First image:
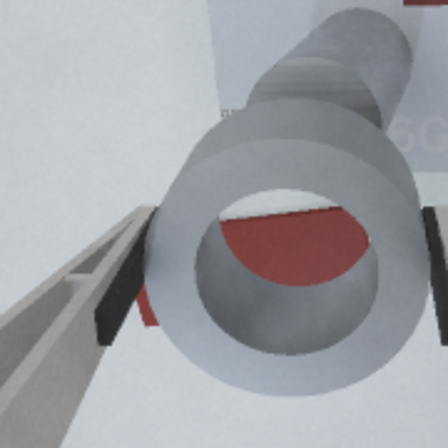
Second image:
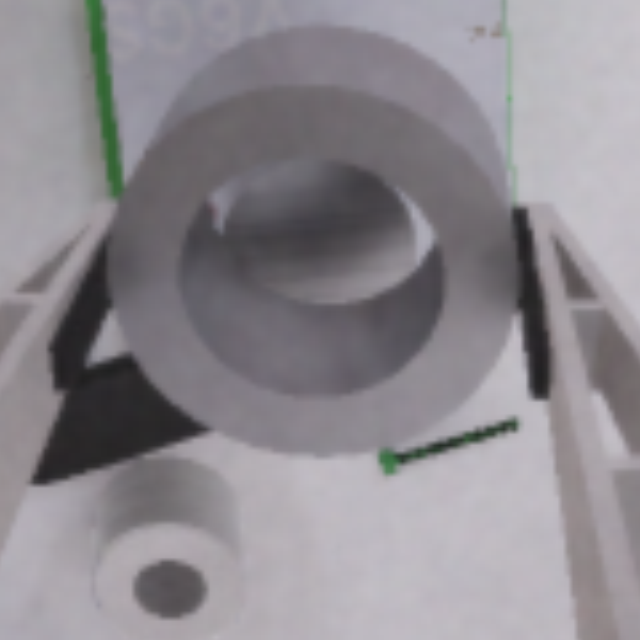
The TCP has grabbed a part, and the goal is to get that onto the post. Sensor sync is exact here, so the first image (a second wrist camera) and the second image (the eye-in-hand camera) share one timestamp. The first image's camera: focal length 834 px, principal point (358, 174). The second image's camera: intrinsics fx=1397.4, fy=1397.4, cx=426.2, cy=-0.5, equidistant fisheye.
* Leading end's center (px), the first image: (297, 216)
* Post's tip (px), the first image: (312, 126)
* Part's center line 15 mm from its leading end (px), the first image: (289, 259)
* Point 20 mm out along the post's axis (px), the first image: (281, 169)
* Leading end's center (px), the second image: (326, 199)
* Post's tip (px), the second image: (318, 252)
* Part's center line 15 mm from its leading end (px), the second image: (315, 260)
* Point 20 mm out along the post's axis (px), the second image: (336, 331)
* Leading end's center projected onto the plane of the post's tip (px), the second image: (316, 162)
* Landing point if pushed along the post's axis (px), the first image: (313, 189)
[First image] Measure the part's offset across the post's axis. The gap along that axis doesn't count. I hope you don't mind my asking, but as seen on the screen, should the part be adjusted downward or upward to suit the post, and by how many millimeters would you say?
Upward, 10.8 mm
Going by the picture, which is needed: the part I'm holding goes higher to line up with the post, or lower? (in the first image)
higher
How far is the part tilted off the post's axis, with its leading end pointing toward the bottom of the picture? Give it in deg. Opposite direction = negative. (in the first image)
+1
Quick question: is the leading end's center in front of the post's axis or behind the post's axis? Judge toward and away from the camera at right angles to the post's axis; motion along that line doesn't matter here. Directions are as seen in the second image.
In front
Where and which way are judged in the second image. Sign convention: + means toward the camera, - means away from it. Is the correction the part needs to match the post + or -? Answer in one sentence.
The correction is -.
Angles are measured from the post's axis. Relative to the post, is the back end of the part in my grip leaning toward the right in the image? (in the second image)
No
